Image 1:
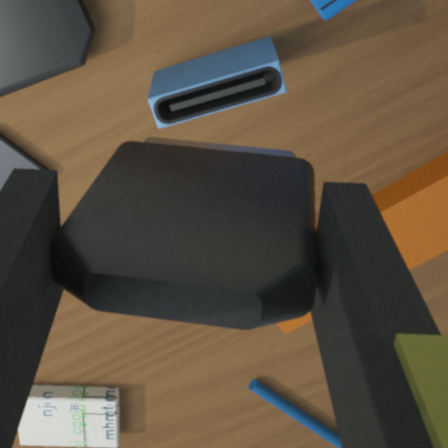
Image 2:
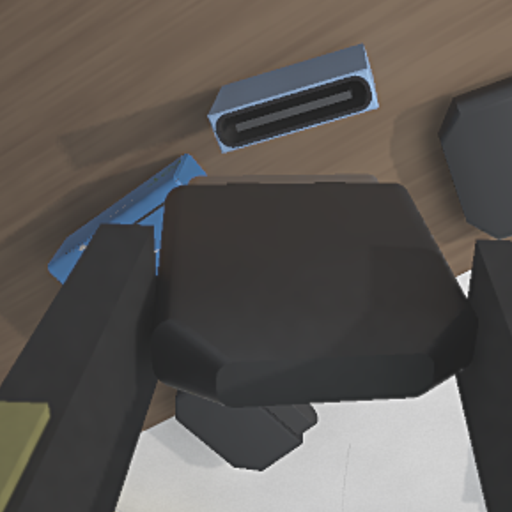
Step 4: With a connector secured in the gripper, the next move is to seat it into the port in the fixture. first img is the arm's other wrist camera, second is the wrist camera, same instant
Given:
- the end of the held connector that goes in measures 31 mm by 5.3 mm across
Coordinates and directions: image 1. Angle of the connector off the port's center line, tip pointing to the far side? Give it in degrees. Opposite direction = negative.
2
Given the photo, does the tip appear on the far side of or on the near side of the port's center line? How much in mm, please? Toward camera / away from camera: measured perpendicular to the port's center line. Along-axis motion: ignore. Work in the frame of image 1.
near side, 1.1 mm
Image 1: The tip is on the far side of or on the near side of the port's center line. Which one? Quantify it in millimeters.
near side, 1.1 mm
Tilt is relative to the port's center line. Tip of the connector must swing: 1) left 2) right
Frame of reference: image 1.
1
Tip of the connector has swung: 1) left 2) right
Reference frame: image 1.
2
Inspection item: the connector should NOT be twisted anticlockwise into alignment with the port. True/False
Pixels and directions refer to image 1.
False
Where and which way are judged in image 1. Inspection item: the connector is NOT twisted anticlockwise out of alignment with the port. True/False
True
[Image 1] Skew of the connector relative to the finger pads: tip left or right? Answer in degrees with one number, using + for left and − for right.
-8
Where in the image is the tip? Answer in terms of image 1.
[218, 155]
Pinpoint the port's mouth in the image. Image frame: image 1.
[217, 95]
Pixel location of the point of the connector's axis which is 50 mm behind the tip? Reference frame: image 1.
[171, 301]
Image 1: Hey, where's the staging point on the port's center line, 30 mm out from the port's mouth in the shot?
[219, 142]
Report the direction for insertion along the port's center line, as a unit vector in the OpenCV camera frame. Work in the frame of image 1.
[0.00, -0.47, 0.88]
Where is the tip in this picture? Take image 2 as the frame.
[284, 189]
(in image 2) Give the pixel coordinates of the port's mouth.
[292, 112]
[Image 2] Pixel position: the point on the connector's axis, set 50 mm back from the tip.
[327, 380]
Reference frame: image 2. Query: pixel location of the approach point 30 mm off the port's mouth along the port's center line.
[284, 163]
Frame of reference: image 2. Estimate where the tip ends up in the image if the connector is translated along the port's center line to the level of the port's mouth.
[295, 117]
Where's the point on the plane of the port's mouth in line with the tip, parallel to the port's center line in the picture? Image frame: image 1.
[215, 91]
